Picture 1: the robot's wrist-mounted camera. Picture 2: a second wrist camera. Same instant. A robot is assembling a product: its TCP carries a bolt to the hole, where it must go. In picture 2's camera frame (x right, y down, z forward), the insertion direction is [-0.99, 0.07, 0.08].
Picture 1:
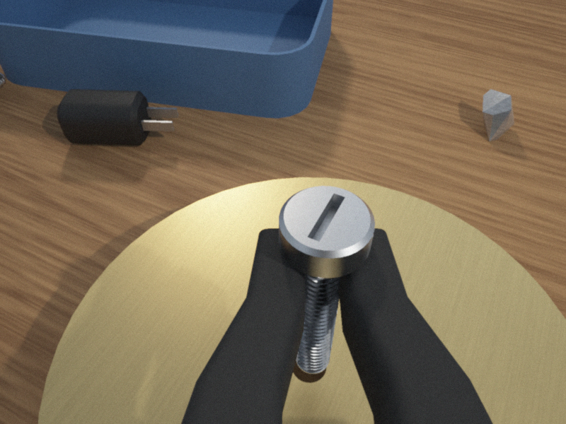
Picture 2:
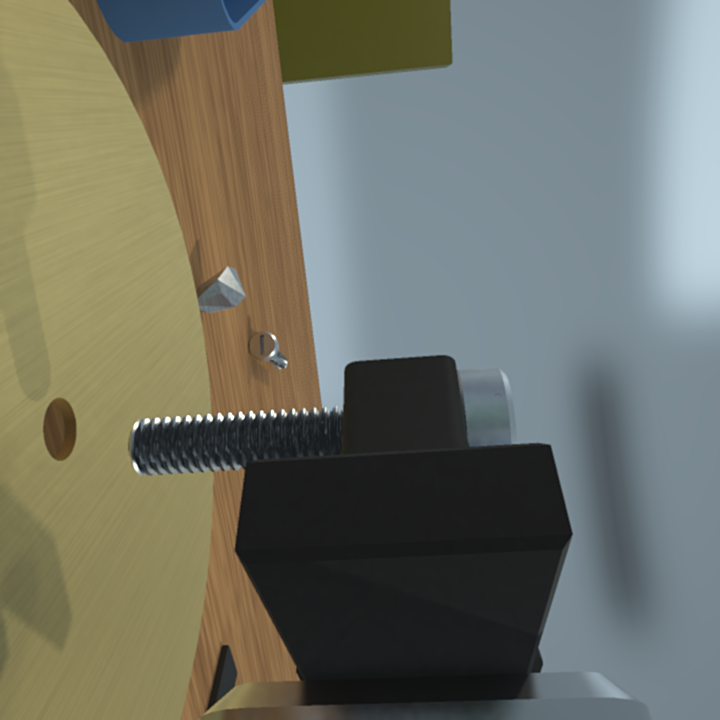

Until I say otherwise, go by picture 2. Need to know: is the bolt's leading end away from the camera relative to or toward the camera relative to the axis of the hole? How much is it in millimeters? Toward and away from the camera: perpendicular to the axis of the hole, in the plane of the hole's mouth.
Toward, 2.8 mm
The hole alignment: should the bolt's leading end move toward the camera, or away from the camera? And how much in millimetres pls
Away, 2.8 mm
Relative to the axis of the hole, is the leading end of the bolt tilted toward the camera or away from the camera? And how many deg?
0 degrees
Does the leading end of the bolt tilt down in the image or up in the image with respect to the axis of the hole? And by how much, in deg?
0 degrees
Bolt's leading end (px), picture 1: (312, 358)
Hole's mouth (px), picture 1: (309, 365)
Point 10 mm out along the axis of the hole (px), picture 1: (310, 351)
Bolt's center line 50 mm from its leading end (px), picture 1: (323, 253)
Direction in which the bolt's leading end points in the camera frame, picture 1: [0.00, 0.67, 0.74]
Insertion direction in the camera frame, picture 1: [0.00, 0.67, 0.74]
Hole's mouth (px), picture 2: (60, 429)
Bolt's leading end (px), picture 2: (139, 447)
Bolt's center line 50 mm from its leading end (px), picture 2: (433, 429)
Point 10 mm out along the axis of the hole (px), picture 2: (115, 425)
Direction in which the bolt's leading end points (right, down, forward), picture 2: [-0.99, 0.07, 0.08]
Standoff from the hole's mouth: 15.5 mm
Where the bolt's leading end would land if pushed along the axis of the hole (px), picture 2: (52, 452)
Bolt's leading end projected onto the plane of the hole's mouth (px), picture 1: (310, 380)
